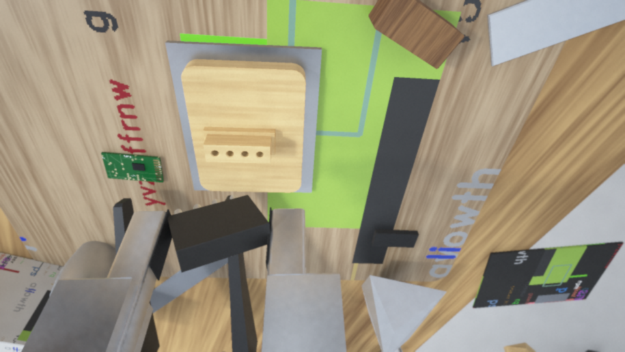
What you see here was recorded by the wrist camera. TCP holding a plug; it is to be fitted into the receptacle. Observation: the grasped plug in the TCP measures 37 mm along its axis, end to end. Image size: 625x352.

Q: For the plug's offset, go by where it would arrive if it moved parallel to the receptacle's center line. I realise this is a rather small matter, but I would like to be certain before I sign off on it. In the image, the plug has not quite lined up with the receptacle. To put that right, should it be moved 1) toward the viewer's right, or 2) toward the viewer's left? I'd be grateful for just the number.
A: 1

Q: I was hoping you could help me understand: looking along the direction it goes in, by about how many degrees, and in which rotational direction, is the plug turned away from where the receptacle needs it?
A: 3° counterclockwise

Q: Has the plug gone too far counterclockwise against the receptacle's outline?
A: Yes

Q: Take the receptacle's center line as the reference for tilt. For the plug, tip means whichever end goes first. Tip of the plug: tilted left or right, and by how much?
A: Left by 18°

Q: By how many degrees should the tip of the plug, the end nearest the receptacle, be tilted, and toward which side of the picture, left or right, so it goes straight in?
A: 18° to the right

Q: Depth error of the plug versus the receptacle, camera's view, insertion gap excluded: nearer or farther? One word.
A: nearer

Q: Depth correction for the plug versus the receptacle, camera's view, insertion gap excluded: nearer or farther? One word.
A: farther

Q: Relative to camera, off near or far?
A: Near

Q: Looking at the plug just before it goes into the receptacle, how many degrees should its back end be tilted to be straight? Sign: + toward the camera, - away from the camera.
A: -23°

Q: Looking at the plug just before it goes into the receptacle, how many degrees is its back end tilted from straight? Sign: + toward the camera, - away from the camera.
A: +23°

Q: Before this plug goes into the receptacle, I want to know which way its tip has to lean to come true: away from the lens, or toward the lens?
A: Toward the lens
